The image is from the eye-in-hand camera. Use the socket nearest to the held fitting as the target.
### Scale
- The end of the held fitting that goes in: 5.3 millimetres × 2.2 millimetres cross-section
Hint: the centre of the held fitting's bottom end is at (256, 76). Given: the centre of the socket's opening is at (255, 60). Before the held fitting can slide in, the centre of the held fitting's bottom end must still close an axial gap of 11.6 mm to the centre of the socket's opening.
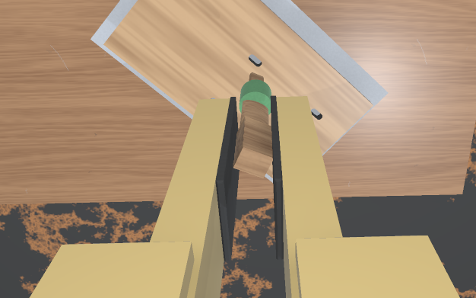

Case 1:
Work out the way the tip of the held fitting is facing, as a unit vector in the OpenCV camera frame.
[0.00, -0.42, 0.91]
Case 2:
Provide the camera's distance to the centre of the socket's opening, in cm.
14.9 cm
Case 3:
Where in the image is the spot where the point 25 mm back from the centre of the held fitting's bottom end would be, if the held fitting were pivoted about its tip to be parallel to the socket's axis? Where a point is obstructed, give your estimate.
(256, 99)
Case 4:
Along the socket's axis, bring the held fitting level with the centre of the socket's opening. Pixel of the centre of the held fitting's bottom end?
(256, 68)
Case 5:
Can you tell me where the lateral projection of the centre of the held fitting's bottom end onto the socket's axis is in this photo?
(255, 68)
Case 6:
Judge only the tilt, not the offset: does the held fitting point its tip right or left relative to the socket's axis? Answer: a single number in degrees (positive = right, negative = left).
1
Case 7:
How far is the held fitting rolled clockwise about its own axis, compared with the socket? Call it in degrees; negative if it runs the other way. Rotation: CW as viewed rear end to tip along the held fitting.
-19
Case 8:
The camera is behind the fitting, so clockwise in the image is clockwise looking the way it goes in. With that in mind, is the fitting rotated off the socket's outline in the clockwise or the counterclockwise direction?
It's rotated off in the counterclockwise direction.
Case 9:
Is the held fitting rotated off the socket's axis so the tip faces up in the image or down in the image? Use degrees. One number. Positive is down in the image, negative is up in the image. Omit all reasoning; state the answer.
-7
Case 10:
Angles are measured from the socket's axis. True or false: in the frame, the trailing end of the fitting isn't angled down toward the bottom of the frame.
False
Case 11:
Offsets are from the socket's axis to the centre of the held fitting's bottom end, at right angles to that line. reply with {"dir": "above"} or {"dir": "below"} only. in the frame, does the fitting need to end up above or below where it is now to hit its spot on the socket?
{"dir": "above"}
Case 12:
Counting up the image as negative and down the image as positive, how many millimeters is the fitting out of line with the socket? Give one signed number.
+3.3 mm
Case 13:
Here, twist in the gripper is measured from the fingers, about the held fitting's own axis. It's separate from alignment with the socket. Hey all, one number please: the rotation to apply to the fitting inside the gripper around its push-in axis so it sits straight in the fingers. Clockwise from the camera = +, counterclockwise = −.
-25°
